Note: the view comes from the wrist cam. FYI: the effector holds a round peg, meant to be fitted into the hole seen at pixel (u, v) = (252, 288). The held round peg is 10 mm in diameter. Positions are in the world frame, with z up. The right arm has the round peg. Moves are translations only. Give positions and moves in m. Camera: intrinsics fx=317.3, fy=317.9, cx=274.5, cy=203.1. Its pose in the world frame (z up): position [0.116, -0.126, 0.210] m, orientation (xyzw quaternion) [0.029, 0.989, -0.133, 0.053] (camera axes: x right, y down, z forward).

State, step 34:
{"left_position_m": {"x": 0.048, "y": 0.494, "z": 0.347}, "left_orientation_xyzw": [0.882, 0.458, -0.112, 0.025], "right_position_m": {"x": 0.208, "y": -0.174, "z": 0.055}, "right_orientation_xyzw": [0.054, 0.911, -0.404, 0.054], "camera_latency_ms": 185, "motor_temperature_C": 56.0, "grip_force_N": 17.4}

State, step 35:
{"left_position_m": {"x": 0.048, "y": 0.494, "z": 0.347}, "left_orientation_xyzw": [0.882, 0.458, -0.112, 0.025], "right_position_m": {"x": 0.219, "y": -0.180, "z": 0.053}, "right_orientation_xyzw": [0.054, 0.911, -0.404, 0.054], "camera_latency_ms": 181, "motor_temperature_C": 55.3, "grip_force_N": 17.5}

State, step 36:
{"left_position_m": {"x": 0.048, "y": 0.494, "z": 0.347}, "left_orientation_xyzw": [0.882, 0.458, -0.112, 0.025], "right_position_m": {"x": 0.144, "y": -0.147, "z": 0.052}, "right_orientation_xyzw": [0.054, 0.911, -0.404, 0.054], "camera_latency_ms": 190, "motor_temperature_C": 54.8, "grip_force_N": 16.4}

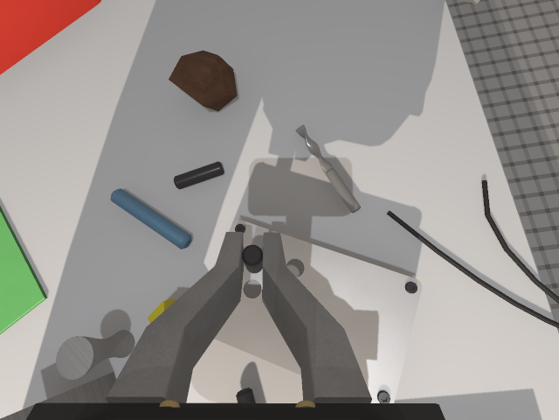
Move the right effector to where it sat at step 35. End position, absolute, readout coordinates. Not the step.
{"x": 0.219, "y": -0.180, "z": 0.053}
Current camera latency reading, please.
190 ms
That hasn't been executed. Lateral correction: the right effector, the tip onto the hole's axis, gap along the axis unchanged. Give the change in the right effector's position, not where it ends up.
{"x": 0.002, "y": 0.013, "z": 0.000}
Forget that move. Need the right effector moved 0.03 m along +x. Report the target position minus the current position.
{"x": 0.030, "y": 0.000, "z": 0.000}
